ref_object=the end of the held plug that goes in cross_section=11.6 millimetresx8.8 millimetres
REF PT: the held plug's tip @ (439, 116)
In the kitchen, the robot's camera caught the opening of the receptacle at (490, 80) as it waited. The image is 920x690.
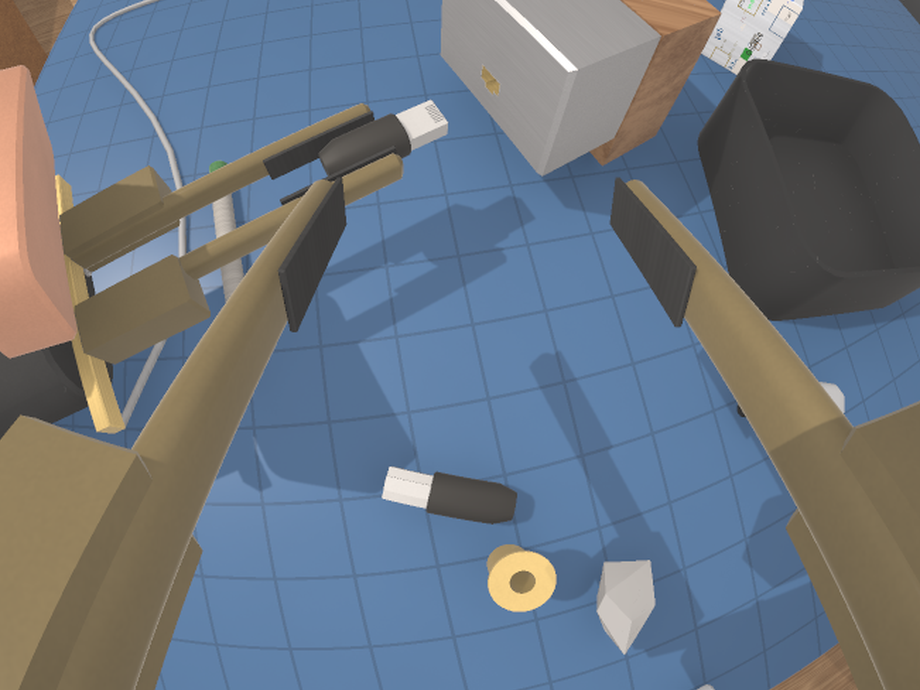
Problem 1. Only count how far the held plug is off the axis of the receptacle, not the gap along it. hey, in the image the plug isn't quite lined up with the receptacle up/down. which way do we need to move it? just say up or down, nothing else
up

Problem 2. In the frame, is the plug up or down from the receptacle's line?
It's down from the line in the frame.

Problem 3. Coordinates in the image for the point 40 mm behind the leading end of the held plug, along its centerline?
(334, 164)

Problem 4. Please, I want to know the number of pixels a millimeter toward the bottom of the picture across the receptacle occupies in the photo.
2.5

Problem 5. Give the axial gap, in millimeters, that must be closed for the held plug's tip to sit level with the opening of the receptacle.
31 mm

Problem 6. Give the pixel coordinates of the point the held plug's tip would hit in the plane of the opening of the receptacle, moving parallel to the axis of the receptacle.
(512, 85)

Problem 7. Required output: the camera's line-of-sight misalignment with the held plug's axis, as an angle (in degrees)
70.6 degrees

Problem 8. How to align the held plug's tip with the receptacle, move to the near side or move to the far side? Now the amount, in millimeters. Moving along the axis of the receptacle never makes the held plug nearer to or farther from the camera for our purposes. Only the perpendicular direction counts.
far side, 15 mm

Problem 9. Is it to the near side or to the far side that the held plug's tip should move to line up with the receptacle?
far side

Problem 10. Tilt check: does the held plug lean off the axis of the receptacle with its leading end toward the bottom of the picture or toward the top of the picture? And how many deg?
up, 0.5 degrees

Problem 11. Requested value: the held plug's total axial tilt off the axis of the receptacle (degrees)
0.5 degrees
